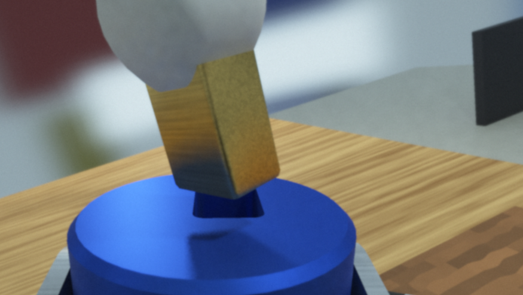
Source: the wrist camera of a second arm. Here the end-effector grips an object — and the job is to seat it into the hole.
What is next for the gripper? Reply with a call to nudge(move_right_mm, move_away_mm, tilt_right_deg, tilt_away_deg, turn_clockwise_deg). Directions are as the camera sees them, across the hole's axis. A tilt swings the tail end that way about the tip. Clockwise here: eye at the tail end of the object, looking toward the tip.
nudge(0.1, 8.4, 14, 0, 38)
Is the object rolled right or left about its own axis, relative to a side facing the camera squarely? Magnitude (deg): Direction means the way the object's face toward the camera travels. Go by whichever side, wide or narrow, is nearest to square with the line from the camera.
right, 35°
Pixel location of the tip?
(226, 181)
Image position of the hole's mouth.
(226, 198)
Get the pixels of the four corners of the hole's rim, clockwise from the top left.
(196, 183), (254, 182), (266, 217), (191, 218)
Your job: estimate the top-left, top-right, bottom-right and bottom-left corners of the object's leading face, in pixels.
(177, 188), (219, 168), (281, 174), (235, 199)
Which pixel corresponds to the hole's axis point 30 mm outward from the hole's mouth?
(227, 15)
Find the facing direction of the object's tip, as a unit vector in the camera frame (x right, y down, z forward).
[0.25, 0.93, 0.27]
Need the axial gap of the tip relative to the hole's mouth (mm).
5.8 mm
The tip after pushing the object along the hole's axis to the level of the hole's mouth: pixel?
(226, 217)
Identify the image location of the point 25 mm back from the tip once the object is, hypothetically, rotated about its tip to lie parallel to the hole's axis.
(226, 2)
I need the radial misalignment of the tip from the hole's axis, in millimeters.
8.4 mm
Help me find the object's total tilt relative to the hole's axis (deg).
14°
